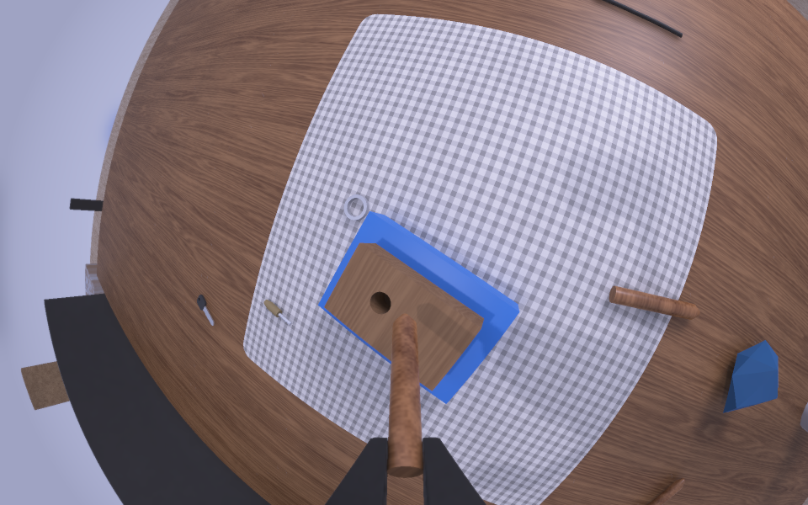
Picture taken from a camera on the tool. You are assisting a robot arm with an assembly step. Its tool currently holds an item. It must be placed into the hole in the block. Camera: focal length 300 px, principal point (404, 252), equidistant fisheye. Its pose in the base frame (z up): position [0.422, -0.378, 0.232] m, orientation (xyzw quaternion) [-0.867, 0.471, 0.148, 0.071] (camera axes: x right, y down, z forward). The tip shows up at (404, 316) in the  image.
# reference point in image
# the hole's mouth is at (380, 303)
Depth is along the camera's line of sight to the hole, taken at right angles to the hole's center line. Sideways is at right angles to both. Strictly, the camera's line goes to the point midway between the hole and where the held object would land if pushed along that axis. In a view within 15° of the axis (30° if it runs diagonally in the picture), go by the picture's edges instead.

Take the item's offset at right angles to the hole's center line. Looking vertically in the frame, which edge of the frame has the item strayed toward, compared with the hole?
The bottom edge

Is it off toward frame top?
No

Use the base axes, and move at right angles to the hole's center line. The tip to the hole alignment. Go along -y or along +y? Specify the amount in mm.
+y, 20.8 mm

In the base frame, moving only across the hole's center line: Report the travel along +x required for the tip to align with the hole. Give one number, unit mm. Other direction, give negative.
-9.3

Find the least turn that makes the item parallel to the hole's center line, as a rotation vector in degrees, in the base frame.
[-29, 13, 0]

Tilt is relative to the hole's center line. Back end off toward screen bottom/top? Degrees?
Toward screen bottom, 32.2°

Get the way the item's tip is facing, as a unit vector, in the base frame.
[0.22, 0.49, -0.85]

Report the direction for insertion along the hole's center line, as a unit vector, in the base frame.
[0.00, 0.00, -1.00]

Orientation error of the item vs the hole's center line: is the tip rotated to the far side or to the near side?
far side

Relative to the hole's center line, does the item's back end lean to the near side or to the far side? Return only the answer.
near side

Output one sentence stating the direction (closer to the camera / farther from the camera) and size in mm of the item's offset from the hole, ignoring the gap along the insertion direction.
The item is 17.7 mm closer to the camera.

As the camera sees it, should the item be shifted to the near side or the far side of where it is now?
the far side

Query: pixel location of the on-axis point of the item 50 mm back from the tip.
(405, 387)

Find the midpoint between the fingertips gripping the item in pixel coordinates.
(405, 441)

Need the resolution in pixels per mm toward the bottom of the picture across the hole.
1.5

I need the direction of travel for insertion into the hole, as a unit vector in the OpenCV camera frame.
[0.32, -0.02, 0.95]

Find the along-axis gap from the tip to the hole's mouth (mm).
17.2 mm

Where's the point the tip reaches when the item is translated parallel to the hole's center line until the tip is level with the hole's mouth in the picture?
(413, 310)

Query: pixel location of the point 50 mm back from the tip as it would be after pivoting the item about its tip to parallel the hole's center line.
(366, 342)
